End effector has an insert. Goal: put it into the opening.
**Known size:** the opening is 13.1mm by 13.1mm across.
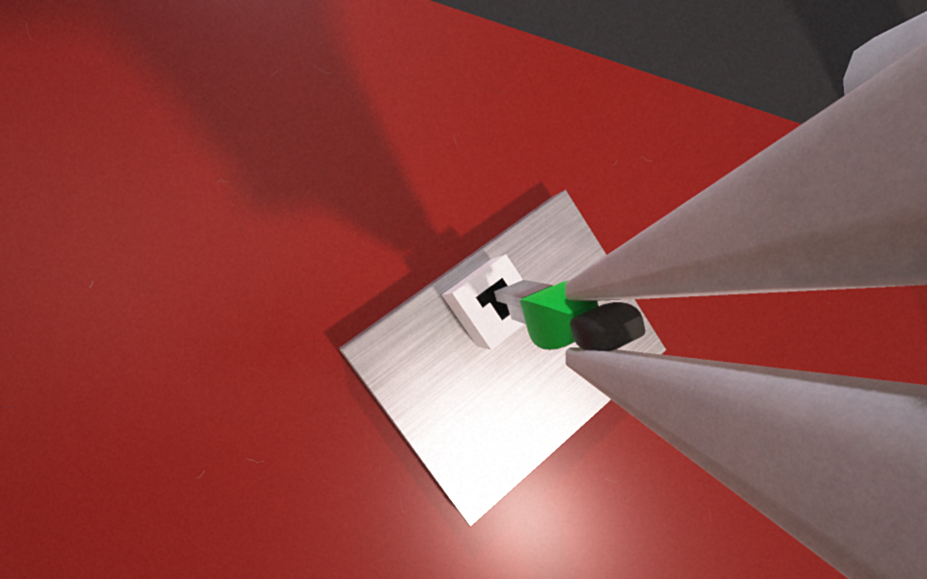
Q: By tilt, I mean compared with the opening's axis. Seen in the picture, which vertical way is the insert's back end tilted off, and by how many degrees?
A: Down, 9.4°
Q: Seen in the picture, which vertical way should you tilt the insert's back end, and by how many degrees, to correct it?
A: Up, 9.4°
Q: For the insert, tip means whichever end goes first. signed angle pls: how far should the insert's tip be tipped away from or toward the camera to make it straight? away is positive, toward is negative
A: +6.7°
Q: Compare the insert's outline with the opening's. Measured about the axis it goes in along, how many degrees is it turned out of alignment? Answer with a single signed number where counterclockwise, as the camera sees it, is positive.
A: -14.6 degrees
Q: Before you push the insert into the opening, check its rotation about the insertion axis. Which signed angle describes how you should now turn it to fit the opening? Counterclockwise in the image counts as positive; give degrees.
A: +14.6°
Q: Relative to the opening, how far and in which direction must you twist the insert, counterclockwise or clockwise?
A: Twist it 14.6° counterclockwise.
